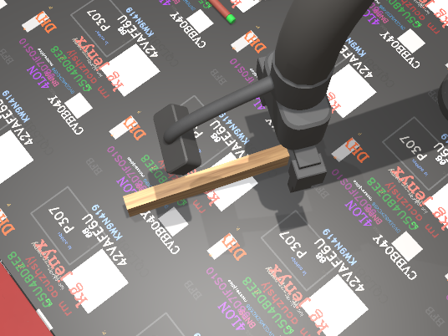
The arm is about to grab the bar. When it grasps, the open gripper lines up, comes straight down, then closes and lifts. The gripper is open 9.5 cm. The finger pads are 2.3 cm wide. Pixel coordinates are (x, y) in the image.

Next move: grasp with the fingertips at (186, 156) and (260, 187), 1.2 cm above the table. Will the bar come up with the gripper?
Yes
